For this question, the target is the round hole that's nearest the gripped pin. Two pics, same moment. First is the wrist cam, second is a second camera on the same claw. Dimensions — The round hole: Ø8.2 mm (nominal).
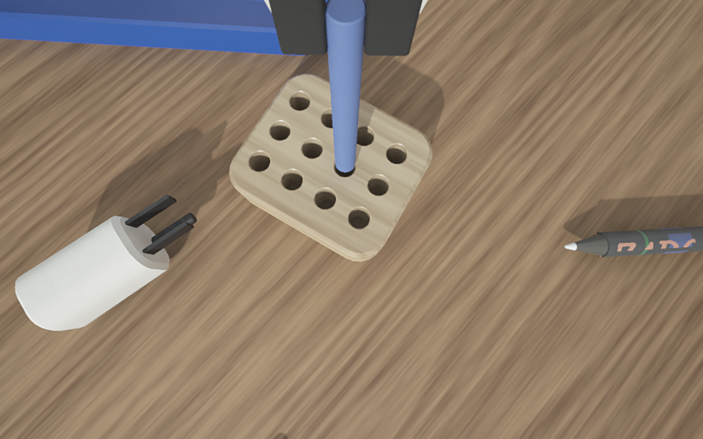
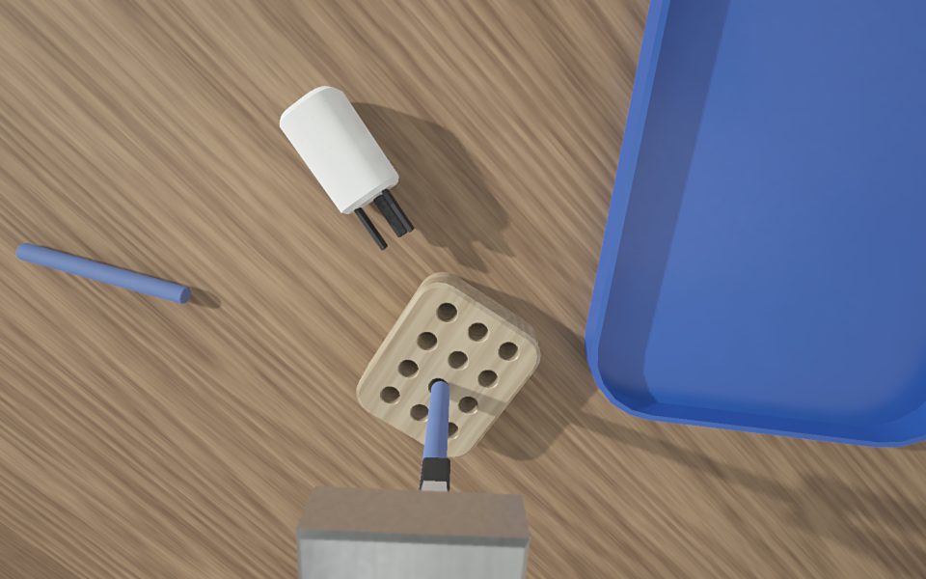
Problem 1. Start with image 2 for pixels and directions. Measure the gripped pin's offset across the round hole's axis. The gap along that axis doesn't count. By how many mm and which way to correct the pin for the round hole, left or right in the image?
1.0 mm left

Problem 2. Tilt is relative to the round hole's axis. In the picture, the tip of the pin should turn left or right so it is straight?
right

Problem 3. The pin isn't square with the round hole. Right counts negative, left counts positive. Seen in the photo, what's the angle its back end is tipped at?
-3°
